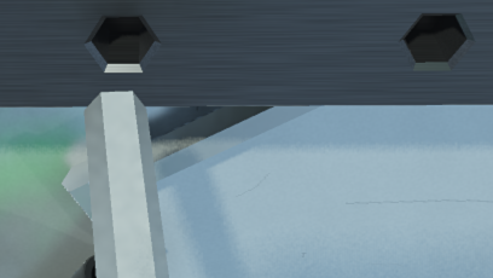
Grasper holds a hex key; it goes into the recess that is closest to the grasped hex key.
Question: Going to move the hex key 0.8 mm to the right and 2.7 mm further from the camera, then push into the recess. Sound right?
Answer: Not yet. That move goes the wrong way. Swing the hex key's tail end 6.6 deg to the left and 14.6 deg nearer to the camera, pivoting on its leading end. Turn it 3.9 deg anticlockwise, as seen from its tail end. Shift the hex key 0.8 mm to the right and 2.7 mm nearer to the camera. Then push it straight in.
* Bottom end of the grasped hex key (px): (115, 106)
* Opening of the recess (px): (122, 44)
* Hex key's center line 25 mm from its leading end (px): (131, 261)
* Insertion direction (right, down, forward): [0.00, -0.49, 0.87]
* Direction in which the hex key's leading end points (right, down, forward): [-0.10, -0.70, 0.71]
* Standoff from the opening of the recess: 12.5 mm
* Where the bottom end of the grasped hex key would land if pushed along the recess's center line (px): (117, 59)
